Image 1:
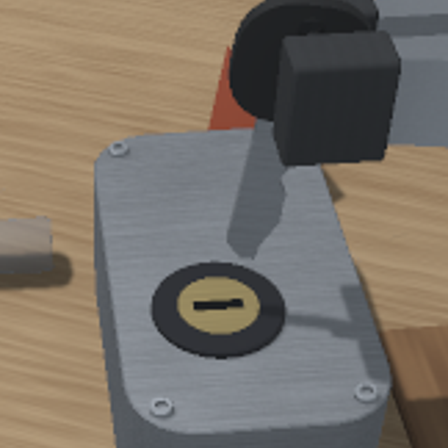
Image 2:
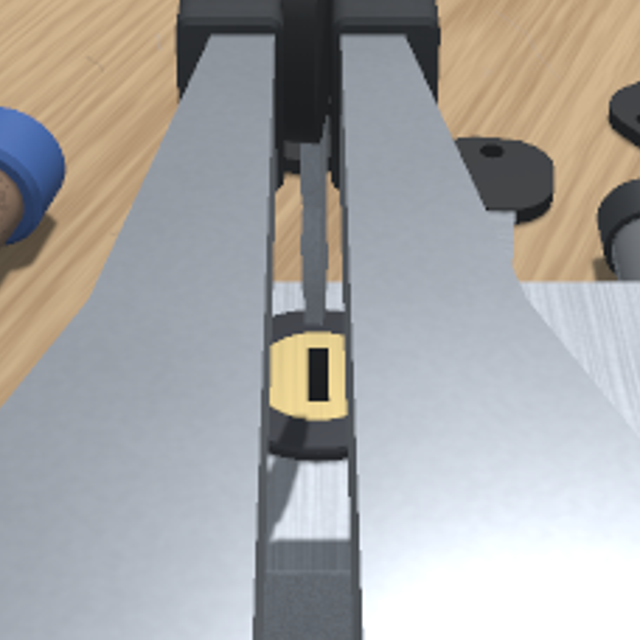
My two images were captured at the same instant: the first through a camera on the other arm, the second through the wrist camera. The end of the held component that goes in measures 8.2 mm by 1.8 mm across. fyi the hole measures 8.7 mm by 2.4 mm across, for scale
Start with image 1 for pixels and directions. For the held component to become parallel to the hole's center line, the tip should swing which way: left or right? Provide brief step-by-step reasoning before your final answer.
Tip at [246, 255]
30 mm back along its center line: [287, 107]
If it were straight, that would be at [261, 105]
The difference has a component of 26.8 px right
At about 6.67 px/mm, that's 26.8 / 6.67 = 4.0 mm
Its top leans asin(4.0 / 30) = 8° that way, so its tip points left
Final answer: Right

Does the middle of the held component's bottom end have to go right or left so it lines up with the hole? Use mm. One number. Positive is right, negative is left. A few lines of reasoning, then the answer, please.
Tip at [246, 255], hole at [218, 305]
Gap along the axis ≈ 11.4 mm
Pushed straight in, it lands at [242, 304]
Its miss has a component of 23.5 px right
Scale that way ≈ 5.79 px/mm
Offset = 23.5 / 5.79 = 4.1 mm
Final answer: -4.1

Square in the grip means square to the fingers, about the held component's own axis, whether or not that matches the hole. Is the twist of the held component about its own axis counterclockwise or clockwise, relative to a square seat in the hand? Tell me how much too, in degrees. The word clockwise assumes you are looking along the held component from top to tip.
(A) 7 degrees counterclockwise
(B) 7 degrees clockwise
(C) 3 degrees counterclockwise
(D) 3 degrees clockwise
B

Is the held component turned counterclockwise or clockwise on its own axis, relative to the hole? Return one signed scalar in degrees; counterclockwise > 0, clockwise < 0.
-7
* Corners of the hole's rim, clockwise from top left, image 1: [192, 302], [242, 298], [244, 307], [194, 311]
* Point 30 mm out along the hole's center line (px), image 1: [229, 166]
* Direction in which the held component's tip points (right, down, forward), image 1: [-0.12, 0.70, 0.70]
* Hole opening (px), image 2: [317, 374]
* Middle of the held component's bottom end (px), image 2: [315, 315]
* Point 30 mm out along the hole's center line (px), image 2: [318, 143]
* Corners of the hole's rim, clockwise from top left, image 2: [307, 348], [328, 348], [329, 402], [307, 402]
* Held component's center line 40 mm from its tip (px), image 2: [311, 4]
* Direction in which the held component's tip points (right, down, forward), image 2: [0.01, 0.82, 0.58]
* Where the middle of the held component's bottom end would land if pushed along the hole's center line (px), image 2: [314, 400]

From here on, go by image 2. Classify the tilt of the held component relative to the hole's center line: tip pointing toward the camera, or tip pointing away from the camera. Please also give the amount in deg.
Away, 8 degrees

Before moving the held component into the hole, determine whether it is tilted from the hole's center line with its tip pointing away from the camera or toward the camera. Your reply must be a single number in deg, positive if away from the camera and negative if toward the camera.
8
